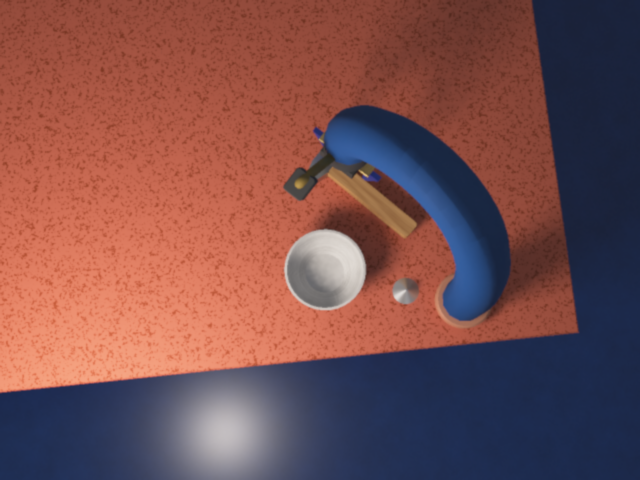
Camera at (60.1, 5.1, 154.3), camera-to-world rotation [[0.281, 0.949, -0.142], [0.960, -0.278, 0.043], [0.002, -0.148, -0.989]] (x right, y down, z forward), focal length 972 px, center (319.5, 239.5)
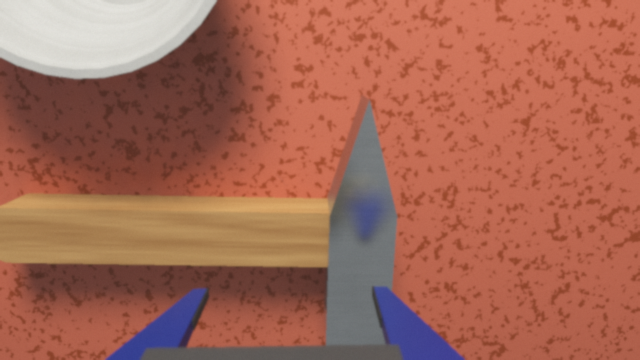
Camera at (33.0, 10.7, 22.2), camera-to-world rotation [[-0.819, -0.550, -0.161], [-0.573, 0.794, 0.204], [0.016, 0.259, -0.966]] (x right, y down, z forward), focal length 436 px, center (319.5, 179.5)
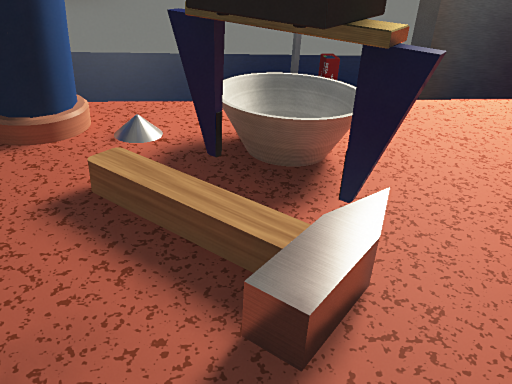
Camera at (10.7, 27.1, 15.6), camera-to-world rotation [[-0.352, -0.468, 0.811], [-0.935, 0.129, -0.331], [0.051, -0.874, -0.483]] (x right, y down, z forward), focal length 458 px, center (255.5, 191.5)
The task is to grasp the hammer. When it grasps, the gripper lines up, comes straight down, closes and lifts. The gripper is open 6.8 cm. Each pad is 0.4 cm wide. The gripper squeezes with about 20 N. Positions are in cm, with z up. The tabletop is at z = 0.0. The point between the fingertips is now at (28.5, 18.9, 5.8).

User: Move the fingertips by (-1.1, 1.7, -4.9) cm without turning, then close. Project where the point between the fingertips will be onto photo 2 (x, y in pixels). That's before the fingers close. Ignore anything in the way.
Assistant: (294, 279)

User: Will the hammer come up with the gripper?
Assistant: No

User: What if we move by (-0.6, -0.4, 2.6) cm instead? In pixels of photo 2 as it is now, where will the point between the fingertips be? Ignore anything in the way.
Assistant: (306, 326)
